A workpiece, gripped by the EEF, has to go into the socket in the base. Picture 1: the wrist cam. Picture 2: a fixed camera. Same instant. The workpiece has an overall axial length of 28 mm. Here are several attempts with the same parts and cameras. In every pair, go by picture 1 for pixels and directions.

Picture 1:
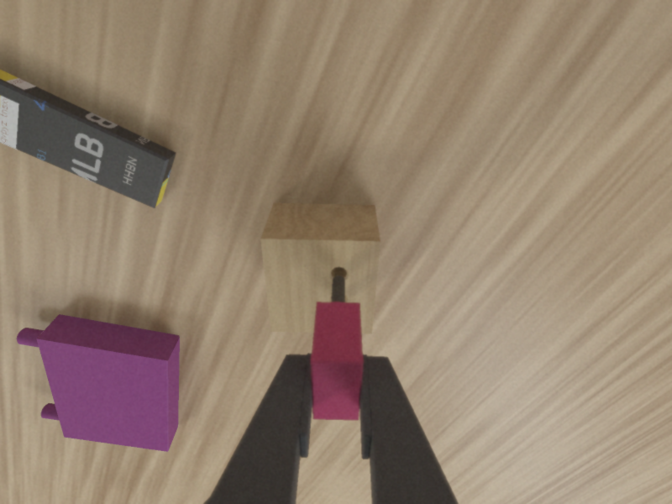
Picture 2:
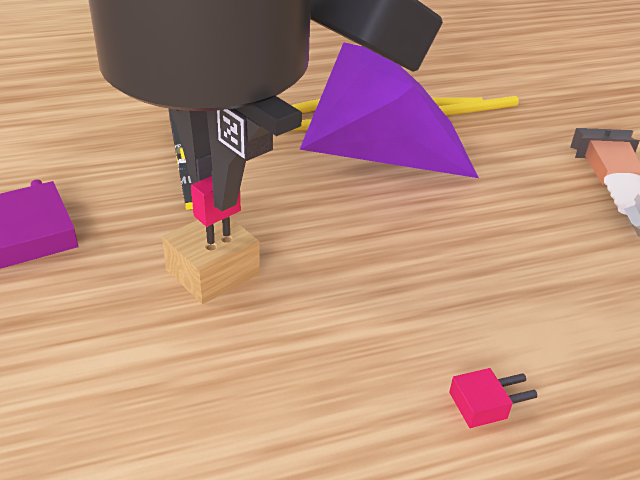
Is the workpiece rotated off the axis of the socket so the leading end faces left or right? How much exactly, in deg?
0.0°
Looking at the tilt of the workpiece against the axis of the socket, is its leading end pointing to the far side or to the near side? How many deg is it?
0.0°

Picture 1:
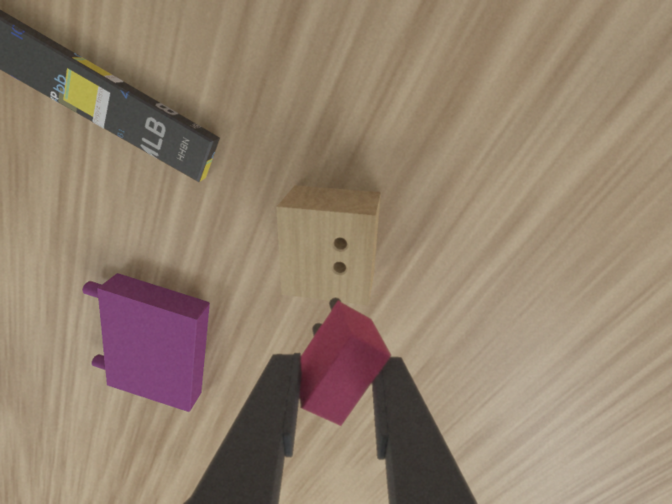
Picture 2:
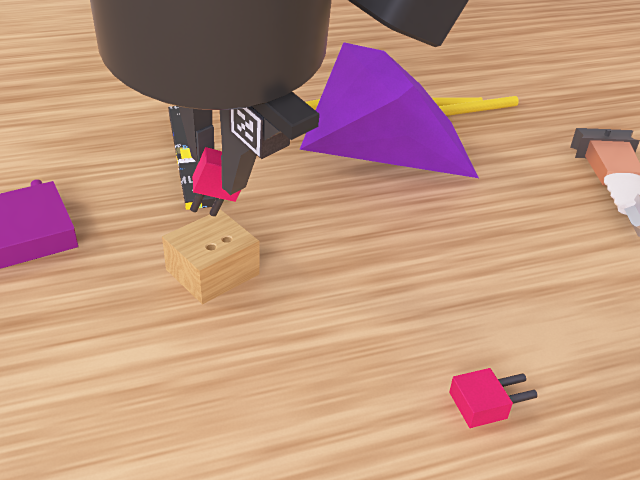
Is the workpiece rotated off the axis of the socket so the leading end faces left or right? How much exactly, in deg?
14.1° left
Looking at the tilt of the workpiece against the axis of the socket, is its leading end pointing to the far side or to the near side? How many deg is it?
18.3° to the far side

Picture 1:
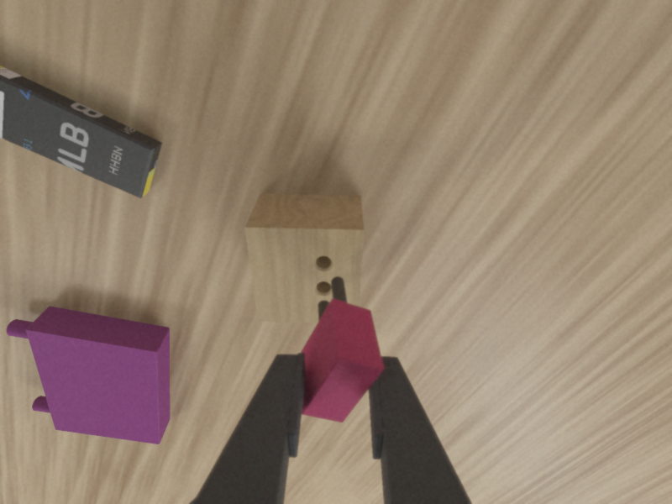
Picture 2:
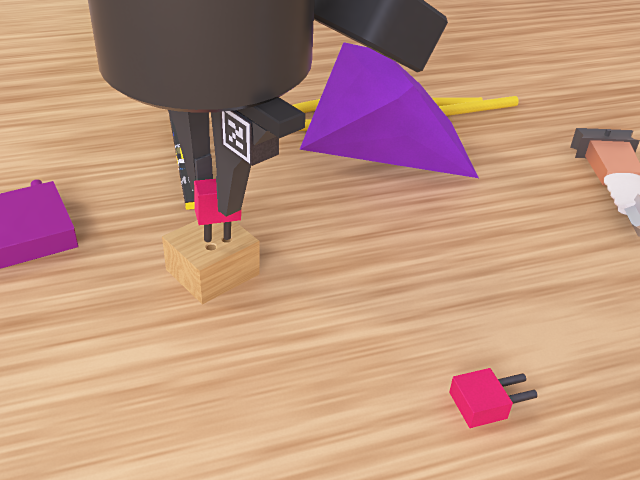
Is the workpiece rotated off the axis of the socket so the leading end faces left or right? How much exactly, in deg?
5.7° left
